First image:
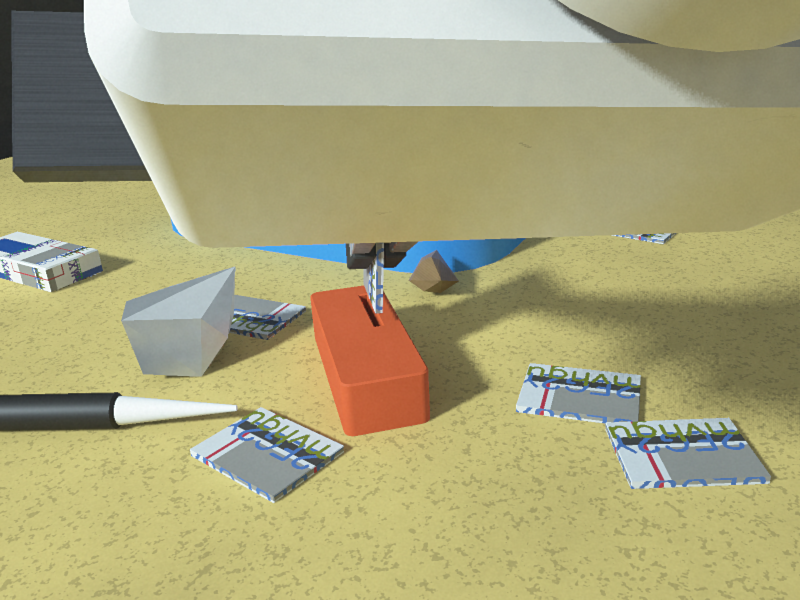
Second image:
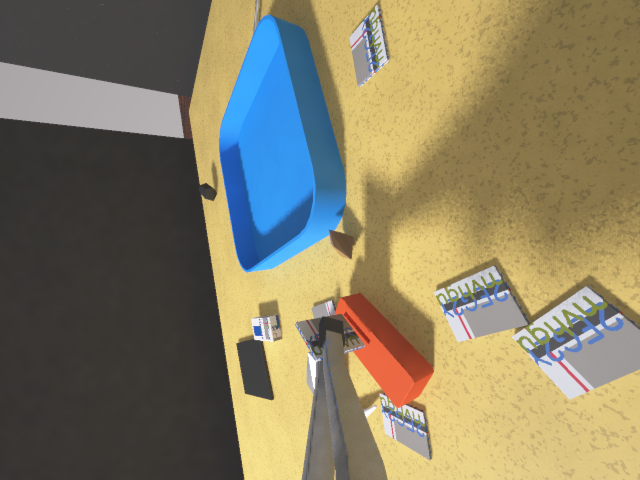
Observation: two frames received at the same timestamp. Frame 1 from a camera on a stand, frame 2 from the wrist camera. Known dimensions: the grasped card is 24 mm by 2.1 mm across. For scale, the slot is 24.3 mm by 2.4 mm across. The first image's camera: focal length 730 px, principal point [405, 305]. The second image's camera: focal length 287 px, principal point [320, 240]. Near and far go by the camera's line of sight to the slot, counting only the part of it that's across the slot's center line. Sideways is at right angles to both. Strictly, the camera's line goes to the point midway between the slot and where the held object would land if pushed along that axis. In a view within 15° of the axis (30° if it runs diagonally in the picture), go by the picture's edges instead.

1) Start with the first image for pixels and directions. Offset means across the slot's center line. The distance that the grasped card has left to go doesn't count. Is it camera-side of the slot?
Yes.
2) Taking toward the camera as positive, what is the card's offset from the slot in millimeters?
1.8 mm
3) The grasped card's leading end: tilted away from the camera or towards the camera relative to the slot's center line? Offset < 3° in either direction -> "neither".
neither
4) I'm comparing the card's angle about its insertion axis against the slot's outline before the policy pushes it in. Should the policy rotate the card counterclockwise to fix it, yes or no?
Yes.
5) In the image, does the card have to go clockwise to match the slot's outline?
No.
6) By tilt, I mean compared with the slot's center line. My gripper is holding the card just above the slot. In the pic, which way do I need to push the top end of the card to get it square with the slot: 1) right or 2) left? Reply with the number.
2
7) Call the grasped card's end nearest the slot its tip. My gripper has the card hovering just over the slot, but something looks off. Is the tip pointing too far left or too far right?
Too far left.
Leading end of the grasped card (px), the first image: [372, 298]
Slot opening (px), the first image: [370, 309]
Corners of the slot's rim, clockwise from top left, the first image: [359, 294], [366, 293], [382, 325], [374, 326]
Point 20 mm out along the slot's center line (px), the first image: [365, 248]
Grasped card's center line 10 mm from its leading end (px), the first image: [373, 267]
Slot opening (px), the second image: [356, 326]
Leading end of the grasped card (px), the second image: [352, 329]
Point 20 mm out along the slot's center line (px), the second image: [328, 335]
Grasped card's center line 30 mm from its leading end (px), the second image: [308, 340]
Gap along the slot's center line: 4.4 mm
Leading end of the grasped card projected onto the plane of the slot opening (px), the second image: [358, 328]
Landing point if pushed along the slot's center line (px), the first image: [373, 311]
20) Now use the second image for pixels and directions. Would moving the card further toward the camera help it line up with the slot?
No
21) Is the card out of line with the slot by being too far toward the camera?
Yes
